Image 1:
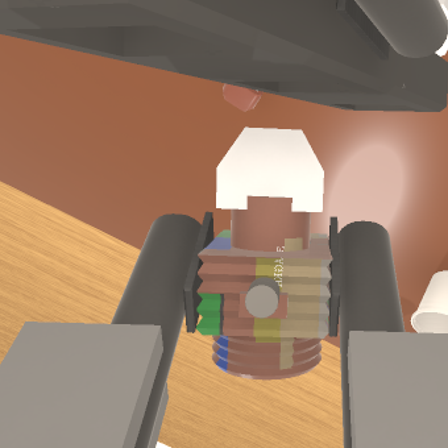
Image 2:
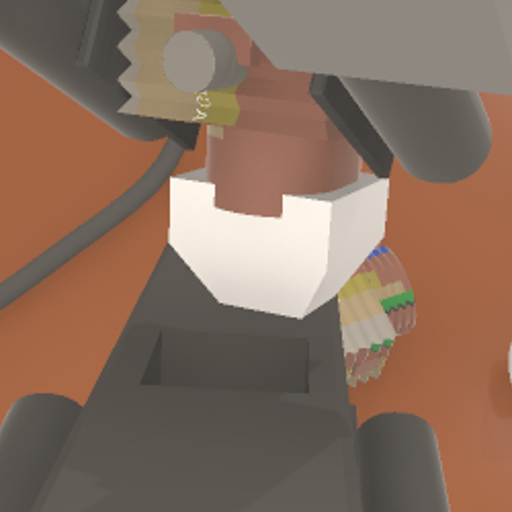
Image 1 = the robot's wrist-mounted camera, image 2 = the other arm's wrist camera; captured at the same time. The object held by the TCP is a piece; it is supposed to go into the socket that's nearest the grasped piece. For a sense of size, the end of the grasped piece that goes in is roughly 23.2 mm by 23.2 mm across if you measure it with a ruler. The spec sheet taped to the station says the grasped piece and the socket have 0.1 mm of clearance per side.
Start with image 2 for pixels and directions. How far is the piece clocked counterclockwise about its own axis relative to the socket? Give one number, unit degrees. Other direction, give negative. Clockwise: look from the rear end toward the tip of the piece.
-23

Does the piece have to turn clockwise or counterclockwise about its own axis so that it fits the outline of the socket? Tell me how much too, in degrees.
23° counterclockwise

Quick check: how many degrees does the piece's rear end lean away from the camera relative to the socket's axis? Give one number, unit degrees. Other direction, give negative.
0
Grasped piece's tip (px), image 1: (274, 129)
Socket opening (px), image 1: (302, 87)
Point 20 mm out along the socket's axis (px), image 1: (299, 175)
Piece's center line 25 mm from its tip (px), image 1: (271, 235)
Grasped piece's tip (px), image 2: (278, 299)
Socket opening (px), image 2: (230, 359)
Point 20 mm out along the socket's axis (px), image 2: (234, 227)
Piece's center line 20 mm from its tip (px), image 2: (285, 161)
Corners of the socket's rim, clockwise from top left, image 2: (161, 329), (307, 338), (308, 393), (139, 384)
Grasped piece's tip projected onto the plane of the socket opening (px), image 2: (275, 361)
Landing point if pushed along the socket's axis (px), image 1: (276, 87)

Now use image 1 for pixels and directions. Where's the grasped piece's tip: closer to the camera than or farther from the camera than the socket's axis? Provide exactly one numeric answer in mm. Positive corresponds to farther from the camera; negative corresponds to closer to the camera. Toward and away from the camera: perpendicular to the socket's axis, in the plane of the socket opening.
3

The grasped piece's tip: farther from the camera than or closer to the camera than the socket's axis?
Farther
